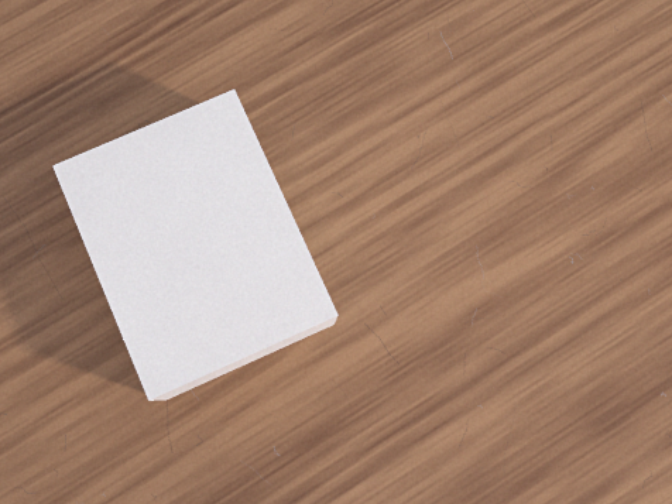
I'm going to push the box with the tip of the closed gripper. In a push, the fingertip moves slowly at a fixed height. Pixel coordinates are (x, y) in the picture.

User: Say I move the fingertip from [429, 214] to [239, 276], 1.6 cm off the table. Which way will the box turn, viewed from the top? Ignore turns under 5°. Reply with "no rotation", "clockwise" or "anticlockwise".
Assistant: clockwise
